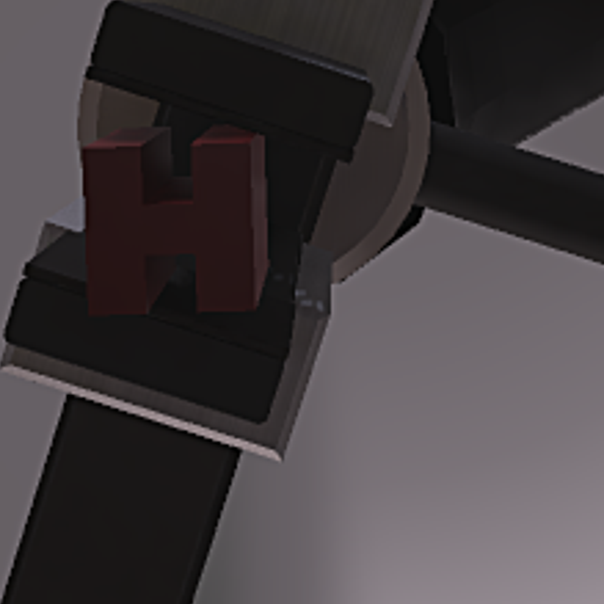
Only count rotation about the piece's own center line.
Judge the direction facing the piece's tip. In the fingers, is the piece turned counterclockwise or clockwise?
counterclockwise
